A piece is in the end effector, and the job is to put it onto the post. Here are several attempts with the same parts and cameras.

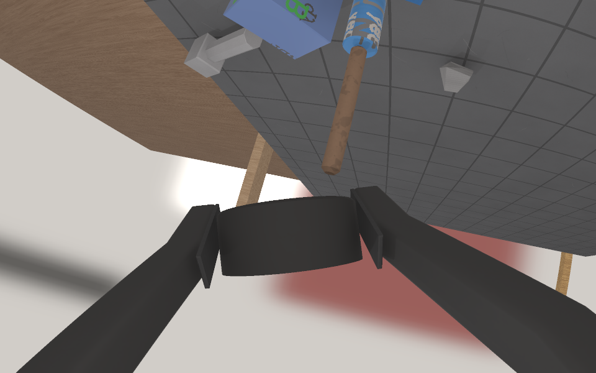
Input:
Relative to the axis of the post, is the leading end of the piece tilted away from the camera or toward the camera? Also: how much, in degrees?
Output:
Toward, 1°
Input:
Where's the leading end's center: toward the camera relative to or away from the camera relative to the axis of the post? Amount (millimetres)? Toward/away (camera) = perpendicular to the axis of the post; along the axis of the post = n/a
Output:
Away, 2.9 mm
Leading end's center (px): [285, 208]
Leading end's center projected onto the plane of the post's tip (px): [297, 167]

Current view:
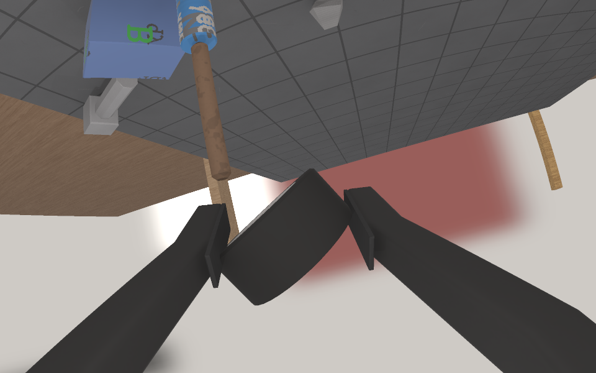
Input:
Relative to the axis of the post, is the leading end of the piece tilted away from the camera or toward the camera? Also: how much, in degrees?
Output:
Toward, 5°
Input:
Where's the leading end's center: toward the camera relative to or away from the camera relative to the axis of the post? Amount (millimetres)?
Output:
Away, 5.6 mm
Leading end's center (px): [261, 213]
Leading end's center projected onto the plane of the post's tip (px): [252, 176]

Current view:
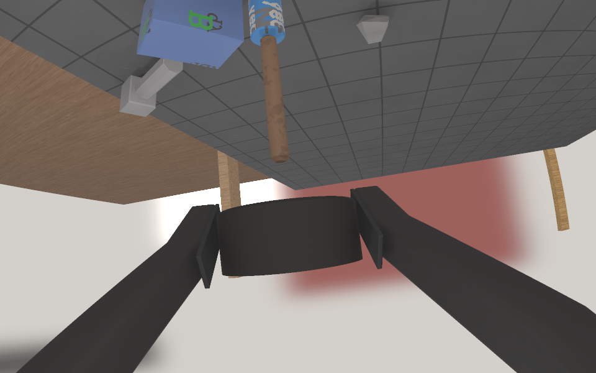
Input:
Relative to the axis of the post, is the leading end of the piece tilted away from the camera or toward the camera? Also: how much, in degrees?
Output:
0°
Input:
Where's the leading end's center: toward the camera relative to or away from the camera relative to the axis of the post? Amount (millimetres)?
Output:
0.0 mm
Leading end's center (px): [285, 208]
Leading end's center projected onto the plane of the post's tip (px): [280, 161]

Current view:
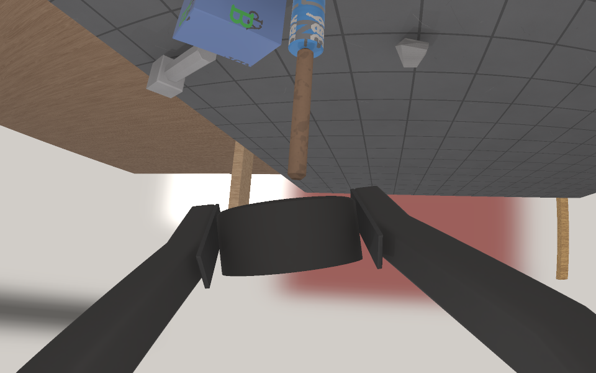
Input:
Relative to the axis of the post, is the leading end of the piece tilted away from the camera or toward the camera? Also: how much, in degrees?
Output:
0°
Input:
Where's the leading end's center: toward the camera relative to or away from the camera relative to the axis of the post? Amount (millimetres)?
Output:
Toward, 1.5 mm
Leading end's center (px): [285, 208]
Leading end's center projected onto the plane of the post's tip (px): [288, 177]

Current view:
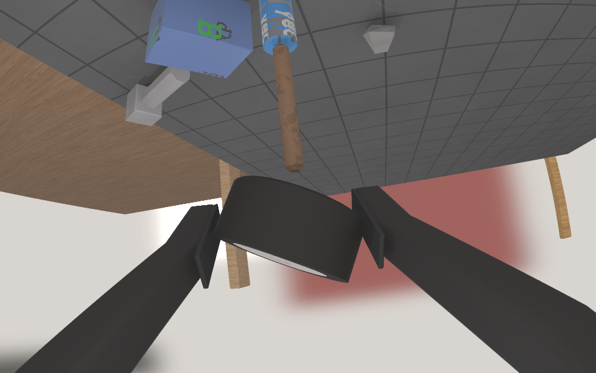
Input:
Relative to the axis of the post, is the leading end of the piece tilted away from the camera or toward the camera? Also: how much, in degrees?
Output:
Away, 6°
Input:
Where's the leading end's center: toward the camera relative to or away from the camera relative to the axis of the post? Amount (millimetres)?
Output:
Toward, 0.1 mm
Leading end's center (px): [299, 205]
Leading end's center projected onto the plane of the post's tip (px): [295, 170]

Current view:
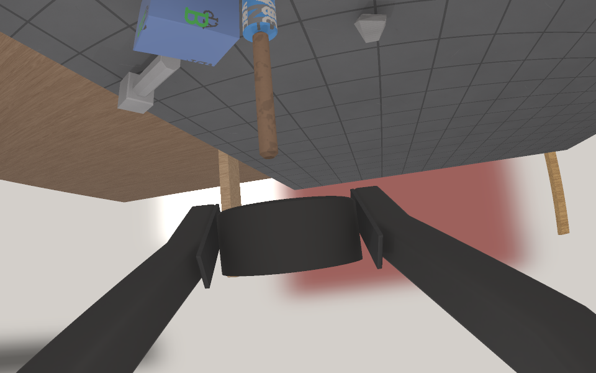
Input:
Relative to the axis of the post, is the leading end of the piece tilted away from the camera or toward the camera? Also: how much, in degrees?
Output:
0°
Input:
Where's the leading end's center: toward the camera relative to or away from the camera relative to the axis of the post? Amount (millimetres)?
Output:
Away, 0.6 mm
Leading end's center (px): [285, 208]
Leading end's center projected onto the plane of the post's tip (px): [280, 157]

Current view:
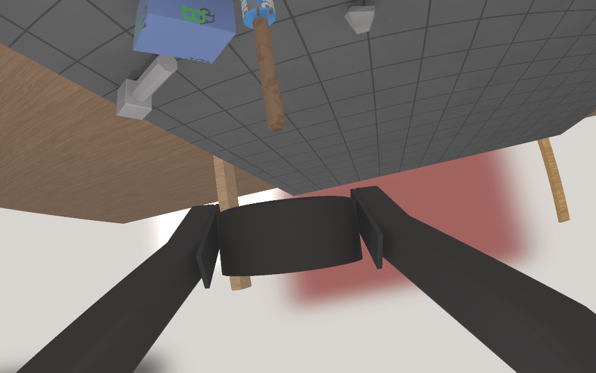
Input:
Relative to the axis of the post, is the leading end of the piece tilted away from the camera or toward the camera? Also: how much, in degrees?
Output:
Toward, 2°
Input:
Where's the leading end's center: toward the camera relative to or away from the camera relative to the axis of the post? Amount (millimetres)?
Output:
Away, 1.0 mm
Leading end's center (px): [285, 208]
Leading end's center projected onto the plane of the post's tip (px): [273, 132]

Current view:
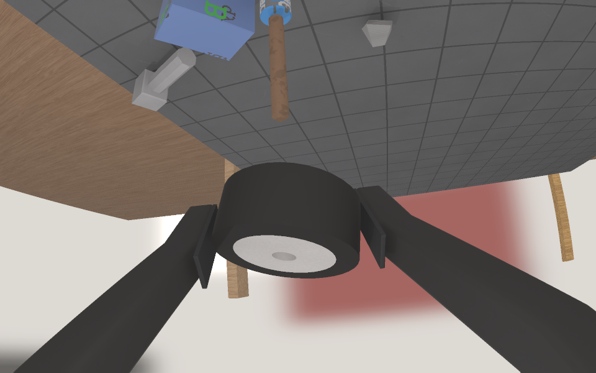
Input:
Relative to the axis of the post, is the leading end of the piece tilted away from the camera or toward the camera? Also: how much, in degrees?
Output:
Away, 17°
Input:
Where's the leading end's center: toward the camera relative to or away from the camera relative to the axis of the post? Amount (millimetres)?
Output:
Away, 0.5 mm
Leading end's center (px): [291, 201]
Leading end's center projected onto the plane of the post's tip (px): [286, 119]
